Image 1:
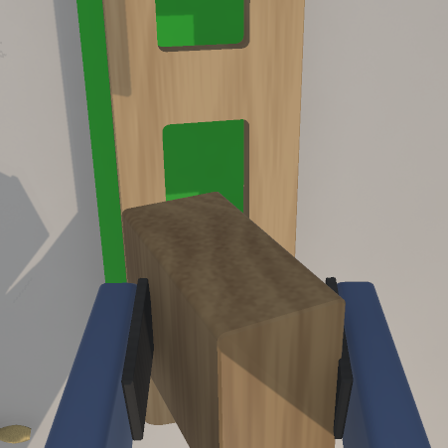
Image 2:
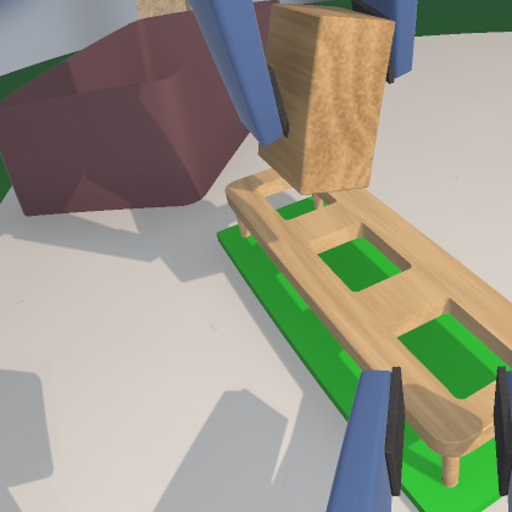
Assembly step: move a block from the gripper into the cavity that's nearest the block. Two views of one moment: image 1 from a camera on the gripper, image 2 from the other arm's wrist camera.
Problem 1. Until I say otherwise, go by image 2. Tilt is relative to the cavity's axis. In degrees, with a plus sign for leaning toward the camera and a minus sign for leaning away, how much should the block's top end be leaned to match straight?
+6°
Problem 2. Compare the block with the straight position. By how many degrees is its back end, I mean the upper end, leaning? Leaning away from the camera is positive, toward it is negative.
+6°
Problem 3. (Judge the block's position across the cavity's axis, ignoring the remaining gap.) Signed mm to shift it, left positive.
-12.2 mm
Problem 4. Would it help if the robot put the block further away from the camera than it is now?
Yes
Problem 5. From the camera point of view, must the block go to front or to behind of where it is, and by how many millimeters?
To behind, 8.8 mm
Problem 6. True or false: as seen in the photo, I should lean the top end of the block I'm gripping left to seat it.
True
